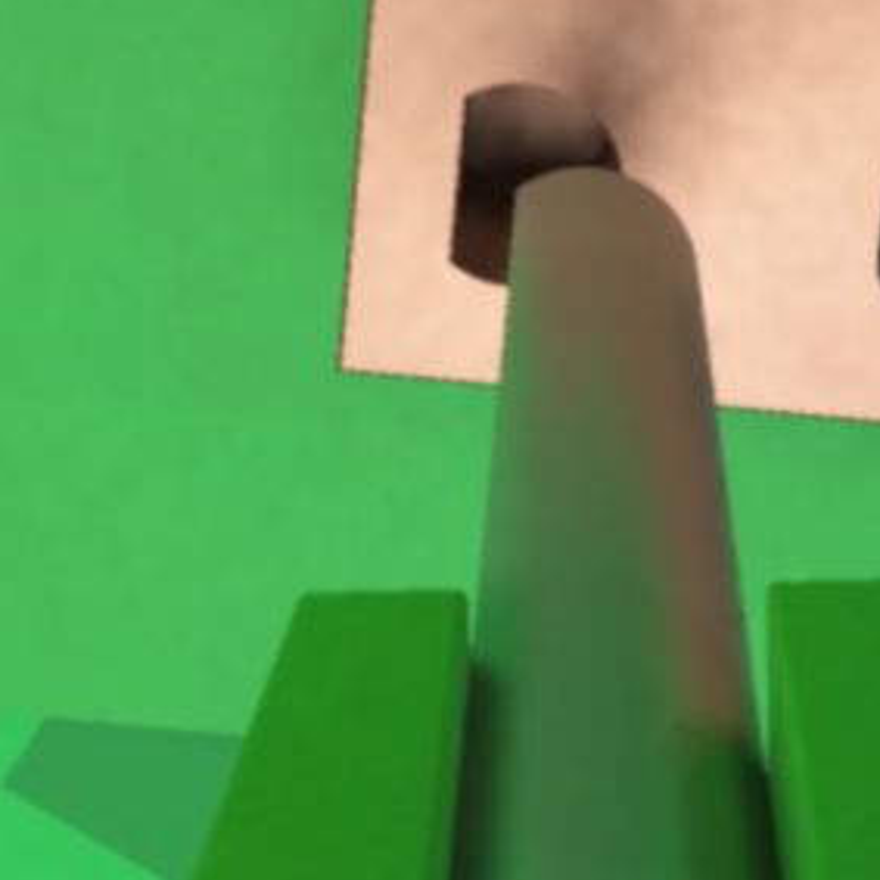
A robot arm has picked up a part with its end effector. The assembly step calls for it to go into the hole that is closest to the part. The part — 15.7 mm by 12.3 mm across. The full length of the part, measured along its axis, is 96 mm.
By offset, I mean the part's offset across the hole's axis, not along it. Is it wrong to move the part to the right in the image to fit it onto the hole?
Yes
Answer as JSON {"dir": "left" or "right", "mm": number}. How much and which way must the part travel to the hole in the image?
{"dir": "left", "mm": 5.2}
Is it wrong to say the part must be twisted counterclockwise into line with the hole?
Yes
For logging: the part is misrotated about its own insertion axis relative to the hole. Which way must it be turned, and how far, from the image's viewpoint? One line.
clockwise 7 degrees
